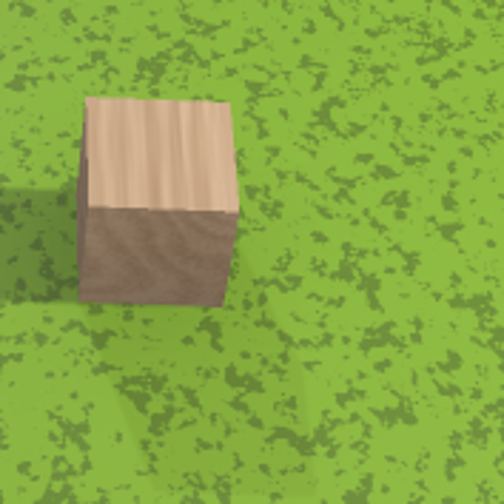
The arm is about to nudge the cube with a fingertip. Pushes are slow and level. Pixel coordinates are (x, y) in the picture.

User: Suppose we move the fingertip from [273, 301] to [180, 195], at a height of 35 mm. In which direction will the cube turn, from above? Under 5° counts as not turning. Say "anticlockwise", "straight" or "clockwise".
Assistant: anticlockwise
